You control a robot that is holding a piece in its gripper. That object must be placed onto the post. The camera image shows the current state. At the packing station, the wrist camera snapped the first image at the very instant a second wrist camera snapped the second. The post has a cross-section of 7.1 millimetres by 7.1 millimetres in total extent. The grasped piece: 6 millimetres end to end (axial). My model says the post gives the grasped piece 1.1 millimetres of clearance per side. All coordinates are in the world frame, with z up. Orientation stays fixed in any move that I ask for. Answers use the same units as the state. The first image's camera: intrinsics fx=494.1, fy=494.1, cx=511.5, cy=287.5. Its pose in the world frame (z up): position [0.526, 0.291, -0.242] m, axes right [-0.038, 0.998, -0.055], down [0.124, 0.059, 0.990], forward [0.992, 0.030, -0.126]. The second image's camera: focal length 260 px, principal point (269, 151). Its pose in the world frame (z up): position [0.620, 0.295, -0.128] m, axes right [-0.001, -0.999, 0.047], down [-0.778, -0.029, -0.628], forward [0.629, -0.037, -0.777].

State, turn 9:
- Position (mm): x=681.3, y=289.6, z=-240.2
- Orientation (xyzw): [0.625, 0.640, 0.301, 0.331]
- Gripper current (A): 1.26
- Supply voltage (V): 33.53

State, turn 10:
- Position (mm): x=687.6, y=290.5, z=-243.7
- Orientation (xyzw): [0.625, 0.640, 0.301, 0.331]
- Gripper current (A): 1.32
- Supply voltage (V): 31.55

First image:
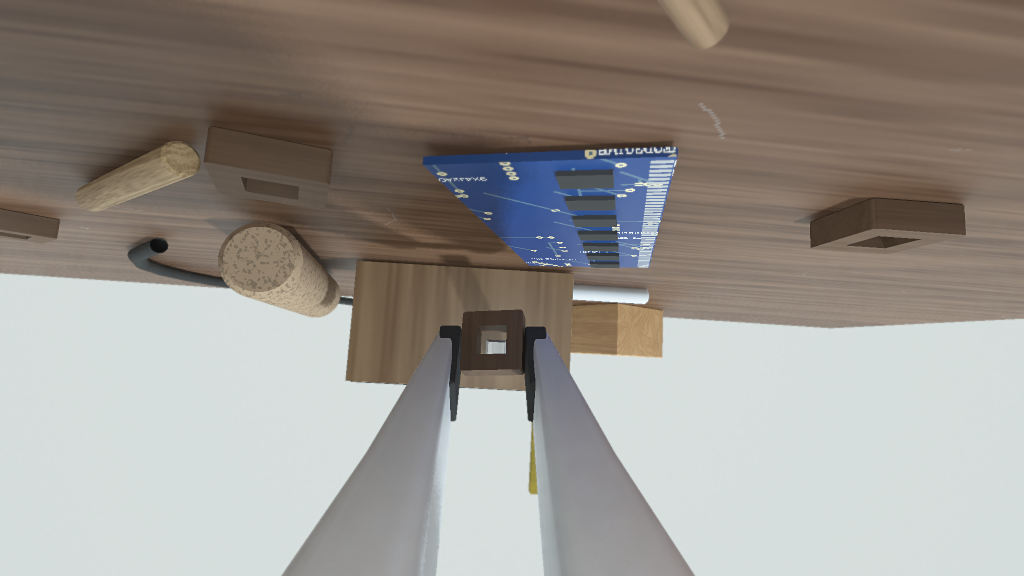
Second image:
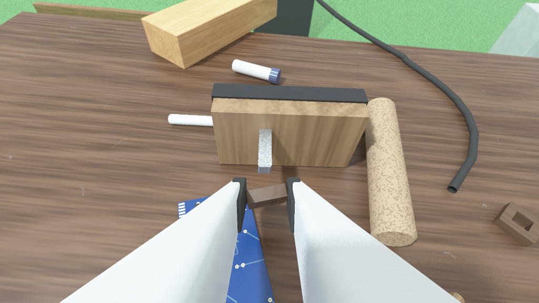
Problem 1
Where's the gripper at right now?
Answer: x=687.6, y=290.5, z=-243.7
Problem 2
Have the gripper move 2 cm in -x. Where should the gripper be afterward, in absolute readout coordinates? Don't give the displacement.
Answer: x=667.6, y=290.5, z=-243.7
